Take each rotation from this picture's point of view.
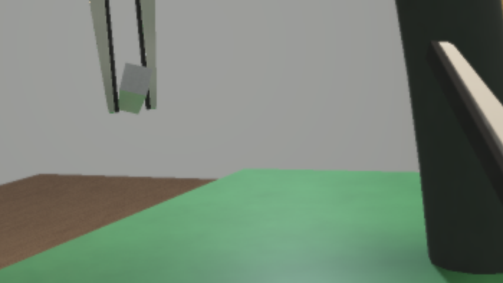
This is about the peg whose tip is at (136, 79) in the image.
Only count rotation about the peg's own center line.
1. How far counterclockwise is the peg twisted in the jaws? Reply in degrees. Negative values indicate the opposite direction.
-18.4
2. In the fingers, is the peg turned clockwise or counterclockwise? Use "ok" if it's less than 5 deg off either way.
clockwise
